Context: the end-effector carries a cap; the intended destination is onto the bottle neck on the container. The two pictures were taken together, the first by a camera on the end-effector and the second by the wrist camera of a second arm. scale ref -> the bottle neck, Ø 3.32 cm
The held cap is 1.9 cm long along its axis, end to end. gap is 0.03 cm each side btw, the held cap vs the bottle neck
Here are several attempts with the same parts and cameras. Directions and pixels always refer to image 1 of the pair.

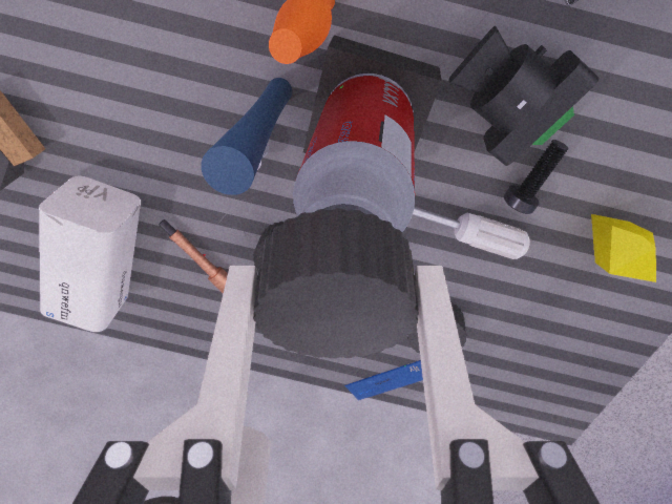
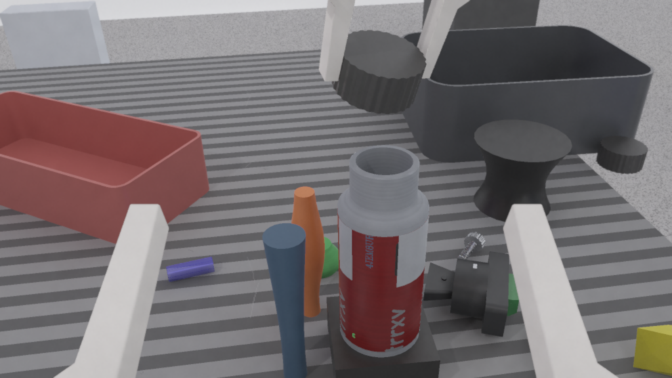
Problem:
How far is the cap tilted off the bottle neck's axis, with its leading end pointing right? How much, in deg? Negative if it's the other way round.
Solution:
-9

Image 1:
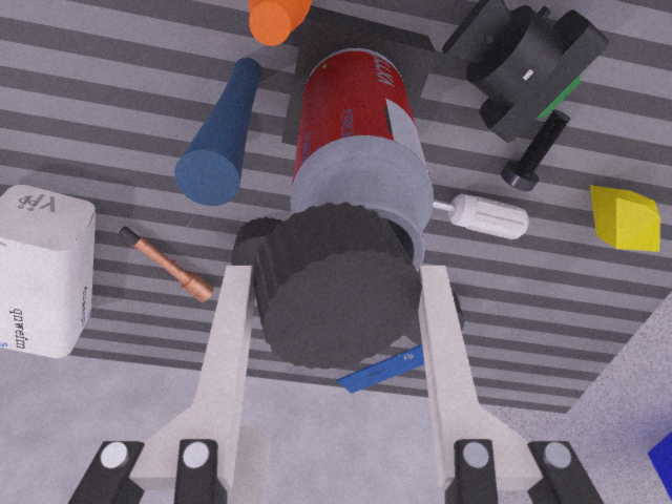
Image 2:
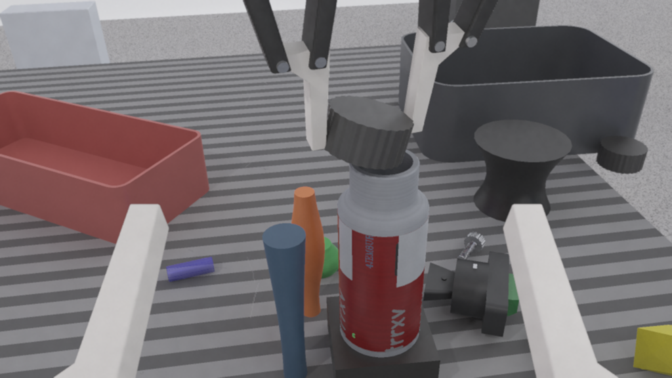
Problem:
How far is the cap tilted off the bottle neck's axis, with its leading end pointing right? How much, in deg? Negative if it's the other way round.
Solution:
-15

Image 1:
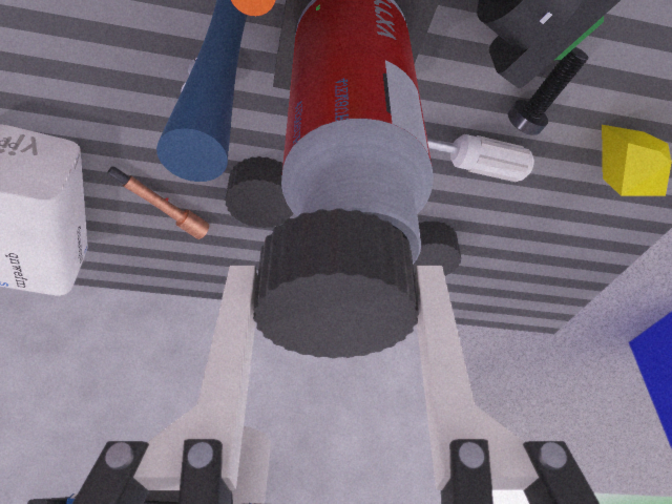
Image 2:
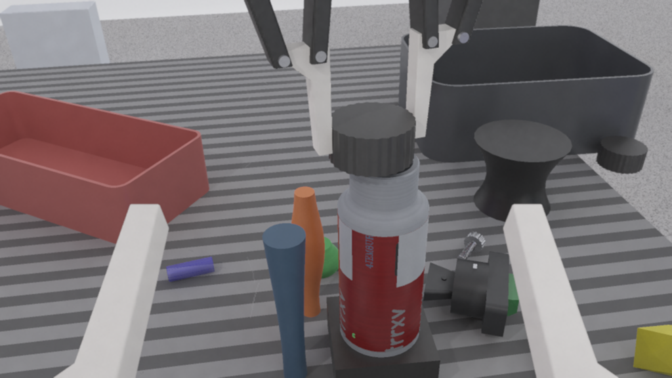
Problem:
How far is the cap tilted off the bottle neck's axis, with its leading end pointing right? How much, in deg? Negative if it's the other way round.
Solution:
0

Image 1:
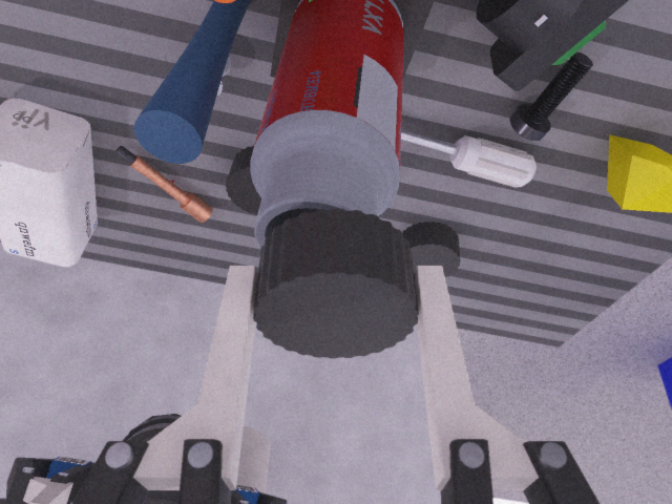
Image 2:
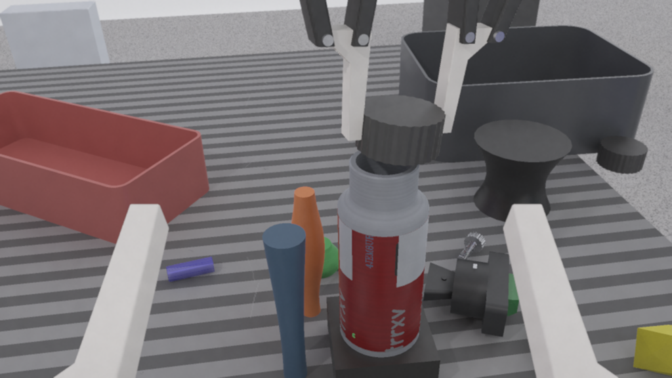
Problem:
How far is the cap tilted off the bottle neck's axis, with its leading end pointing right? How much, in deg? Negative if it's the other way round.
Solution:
-6

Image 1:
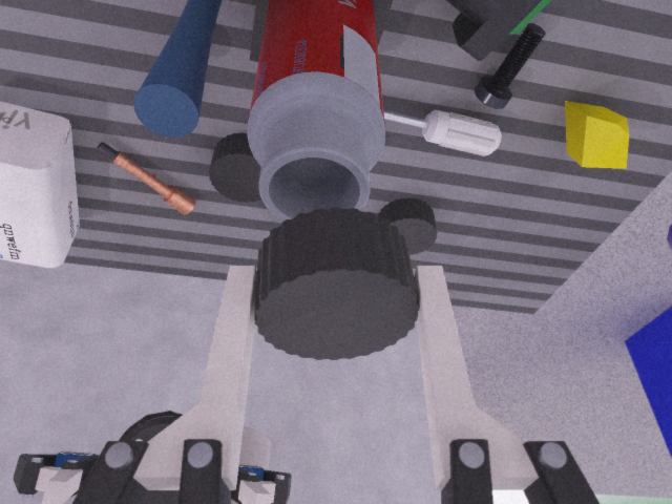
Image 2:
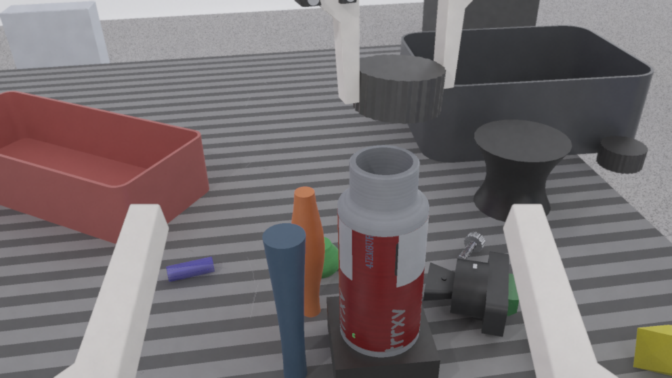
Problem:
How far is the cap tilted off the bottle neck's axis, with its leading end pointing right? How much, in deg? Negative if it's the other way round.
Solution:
-4
